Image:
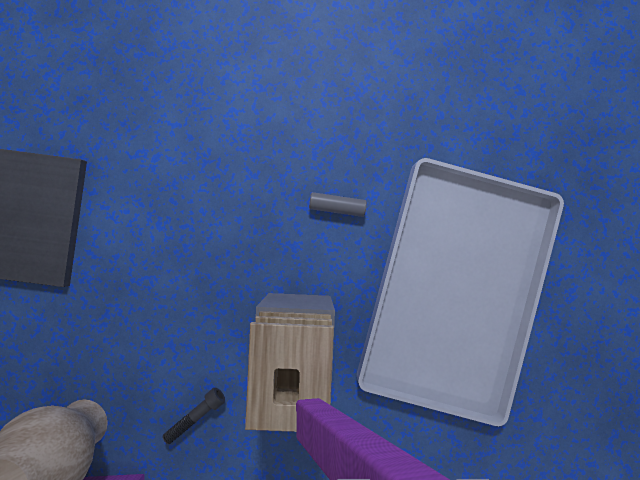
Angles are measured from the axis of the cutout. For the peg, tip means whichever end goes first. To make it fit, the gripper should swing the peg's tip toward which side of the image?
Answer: Right
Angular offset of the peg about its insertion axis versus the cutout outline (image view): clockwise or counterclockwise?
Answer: counterclockwise
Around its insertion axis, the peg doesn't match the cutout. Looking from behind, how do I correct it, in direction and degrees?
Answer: Clockwise by 3°
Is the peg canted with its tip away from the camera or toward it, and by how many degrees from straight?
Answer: Tip away from the camera, 14°
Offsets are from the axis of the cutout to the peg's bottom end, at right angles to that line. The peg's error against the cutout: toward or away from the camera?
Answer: Away
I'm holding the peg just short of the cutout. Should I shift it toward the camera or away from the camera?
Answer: I should shift it toward the camera.
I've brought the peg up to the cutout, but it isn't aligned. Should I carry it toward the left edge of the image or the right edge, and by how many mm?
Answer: The left edge, 11.1 mm
